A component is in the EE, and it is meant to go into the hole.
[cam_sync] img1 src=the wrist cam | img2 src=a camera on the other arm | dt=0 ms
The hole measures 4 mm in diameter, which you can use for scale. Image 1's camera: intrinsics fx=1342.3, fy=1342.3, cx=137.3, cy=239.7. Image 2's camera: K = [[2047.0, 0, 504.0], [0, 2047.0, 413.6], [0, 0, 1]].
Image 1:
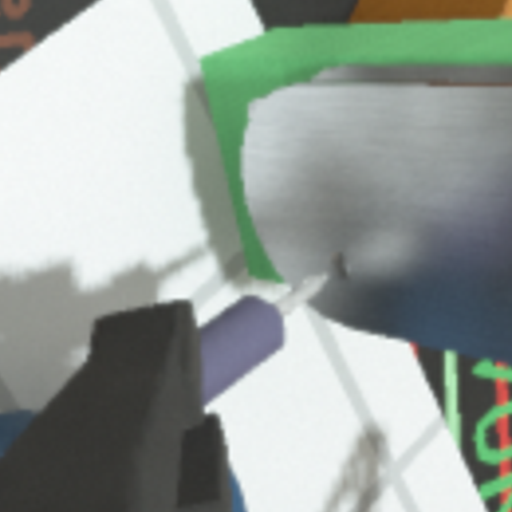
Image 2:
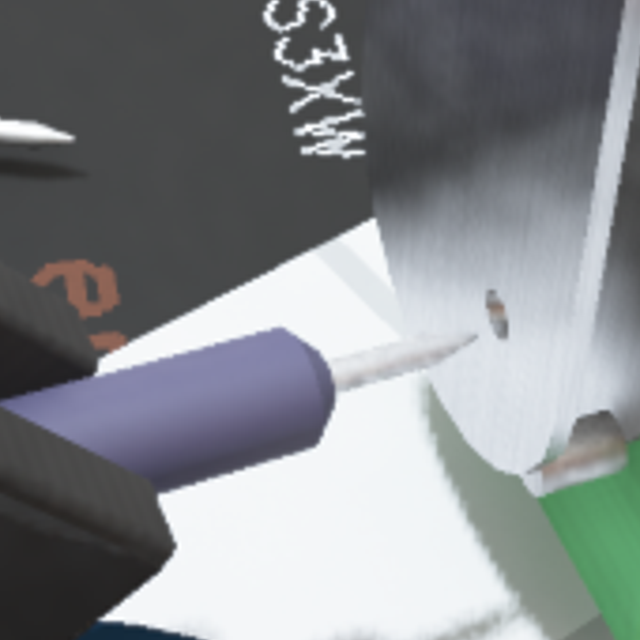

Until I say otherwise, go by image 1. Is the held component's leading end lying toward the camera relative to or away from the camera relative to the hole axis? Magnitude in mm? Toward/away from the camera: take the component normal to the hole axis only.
1 mm away

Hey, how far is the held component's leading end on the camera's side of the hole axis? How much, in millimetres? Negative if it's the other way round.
-1

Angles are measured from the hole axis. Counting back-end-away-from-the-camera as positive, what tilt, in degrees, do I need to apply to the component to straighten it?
3 degrees

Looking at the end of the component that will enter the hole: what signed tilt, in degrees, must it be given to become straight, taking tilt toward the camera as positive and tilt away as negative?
3°
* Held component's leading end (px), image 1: (328, 273)
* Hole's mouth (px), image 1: (340, 265)
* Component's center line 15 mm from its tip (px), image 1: (259, 323)
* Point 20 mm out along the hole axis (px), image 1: (234, 318)
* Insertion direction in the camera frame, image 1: [0.79, -0.35, 0.50]
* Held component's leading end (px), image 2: (477, 335)
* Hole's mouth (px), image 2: (497, 316)
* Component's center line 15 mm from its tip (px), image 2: (292, 388)
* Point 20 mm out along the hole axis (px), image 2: (238, 388)
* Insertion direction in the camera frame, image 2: [0.91, -0.27, 0.32]
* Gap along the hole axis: 2 mm
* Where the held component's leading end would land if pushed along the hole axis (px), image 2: (500, 329)
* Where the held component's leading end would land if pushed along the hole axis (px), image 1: (337, 269)
